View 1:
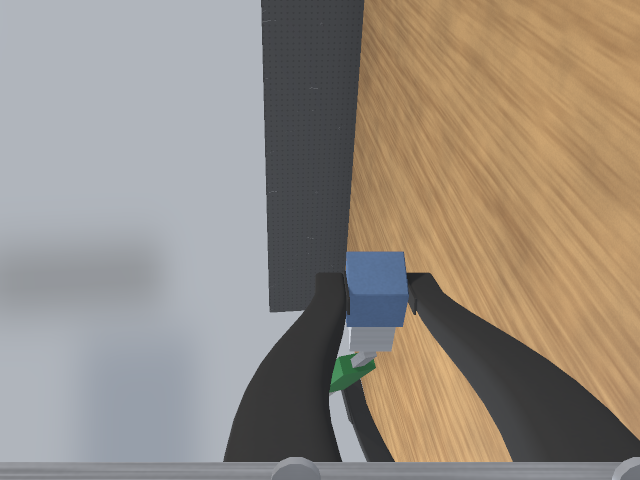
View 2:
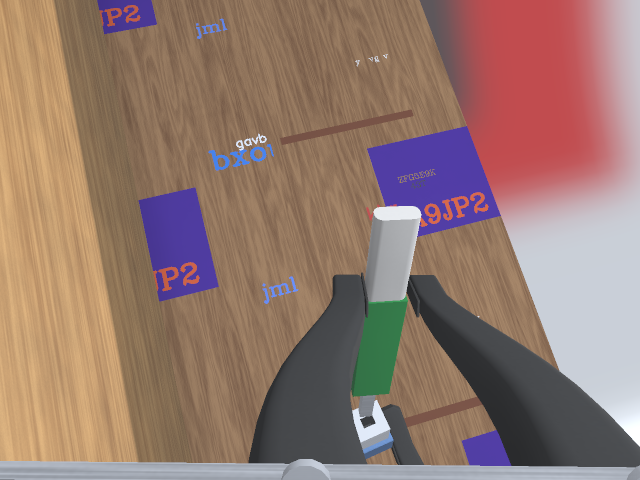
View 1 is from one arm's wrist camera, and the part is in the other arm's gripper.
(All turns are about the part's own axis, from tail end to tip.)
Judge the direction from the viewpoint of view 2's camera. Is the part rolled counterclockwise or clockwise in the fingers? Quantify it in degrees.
8 degrees counterclockwise
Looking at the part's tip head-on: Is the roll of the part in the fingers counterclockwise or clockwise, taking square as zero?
Clockwise
